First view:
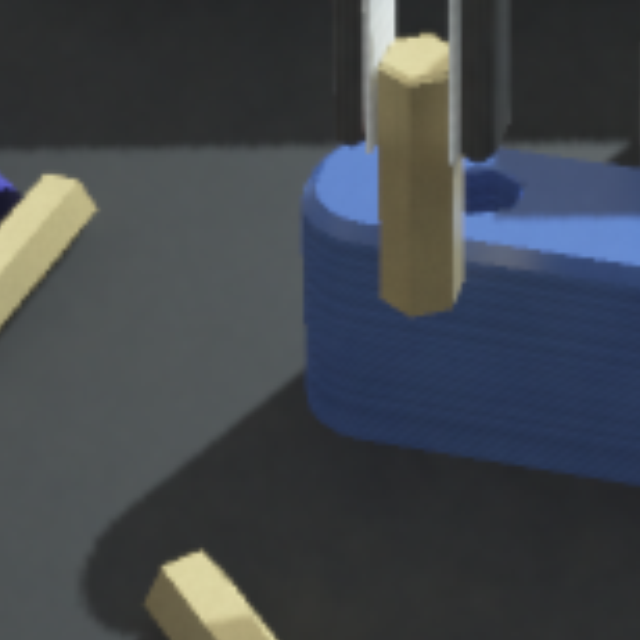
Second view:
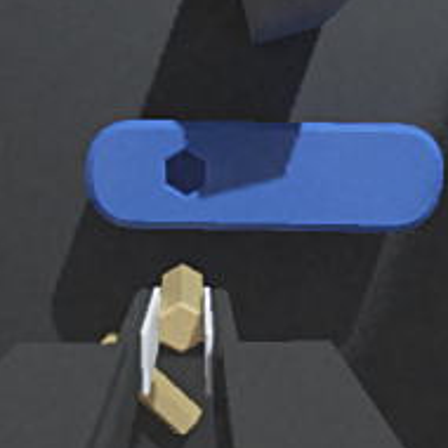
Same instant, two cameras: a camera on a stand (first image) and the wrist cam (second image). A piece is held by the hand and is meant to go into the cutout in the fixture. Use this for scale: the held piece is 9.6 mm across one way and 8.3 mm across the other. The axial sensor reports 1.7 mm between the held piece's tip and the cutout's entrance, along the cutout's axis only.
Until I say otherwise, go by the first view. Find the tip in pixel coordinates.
x=421, y=294
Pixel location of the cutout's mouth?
x=481, y=188
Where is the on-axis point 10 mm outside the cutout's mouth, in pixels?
x=482, y=120
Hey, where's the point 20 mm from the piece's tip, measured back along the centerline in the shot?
x=421, y=153
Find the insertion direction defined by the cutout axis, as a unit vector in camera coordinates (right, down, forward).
[-0.05, 0.88, 0.46]
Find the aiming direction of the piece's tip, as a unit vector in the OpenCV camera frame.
[-0.06, 0.86, 0.51]
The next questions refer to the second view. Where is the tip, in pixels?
x=182, y=285
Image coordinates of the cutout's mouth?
x=185, y=173
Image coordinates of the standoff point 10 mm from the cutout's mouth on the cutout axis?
x=184, y=175
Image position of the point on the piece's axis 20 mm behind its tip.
x=181, y=308
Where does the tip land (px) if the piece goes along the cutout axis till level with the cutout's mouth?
x=182, y=283
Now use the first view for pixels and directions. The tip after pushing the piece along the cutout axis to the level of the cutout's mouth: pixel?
x=421, y=306
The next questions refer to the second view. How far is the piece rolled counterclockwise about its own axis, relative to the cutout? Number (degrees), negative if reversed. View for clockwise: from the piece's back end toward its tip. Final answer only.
+1
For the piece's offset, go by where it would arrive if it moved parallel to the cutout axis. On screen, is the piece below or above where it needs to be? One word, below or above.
below
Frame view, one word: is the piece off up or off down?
down
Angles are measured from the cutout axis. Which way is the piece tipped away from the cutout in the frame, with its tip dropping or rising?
rising
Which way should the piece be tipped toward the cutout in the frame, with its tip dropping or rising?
dropping
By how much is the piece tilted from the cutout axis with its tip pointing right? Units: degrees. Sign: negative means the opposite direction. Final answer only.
-1
